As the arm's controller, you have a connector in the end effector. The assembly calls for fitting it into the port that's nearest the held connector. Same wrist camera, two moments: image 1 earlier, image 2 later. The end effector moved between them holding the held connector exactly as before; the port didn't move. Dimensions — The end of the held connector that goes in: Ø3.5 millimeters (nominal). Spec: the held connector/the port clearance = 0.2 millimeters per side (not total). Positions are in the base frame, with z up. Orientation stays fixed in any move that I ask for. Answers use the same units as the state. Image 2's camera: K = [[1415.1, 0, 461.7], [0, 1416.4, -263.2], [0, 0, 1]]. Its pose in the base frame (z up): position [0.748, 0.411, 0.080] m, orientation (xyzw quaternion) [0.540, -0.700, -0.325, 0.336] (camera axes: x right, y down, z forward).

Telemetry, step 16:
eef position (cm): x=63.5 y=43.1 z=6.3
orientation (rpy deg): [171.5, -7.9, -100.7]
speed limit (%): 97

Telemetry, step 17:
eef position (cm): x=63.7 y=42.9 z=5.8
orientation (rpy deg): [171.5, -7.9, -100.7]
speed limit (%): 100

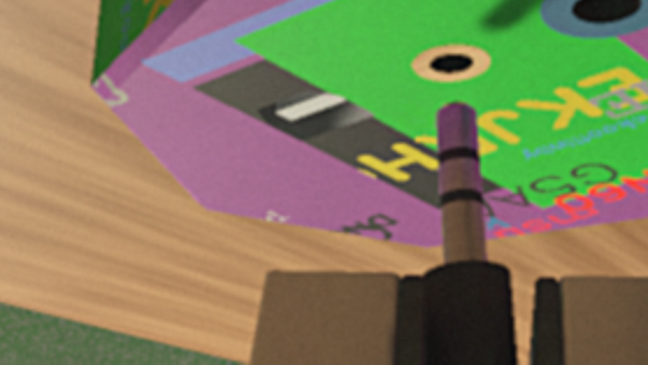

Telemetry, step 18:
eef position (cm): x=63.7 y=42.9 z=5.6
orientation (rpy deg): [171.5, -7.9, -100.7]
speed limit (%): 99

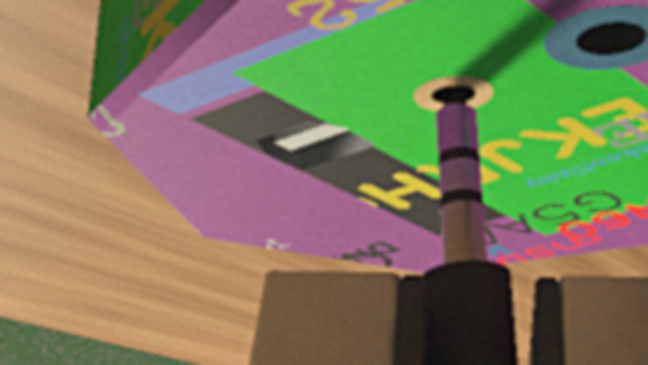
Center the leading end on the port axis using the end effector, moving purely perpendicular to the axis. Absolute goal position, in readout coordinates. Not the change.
x=63.7 y=42.9 z=5.6

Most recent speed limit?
99%
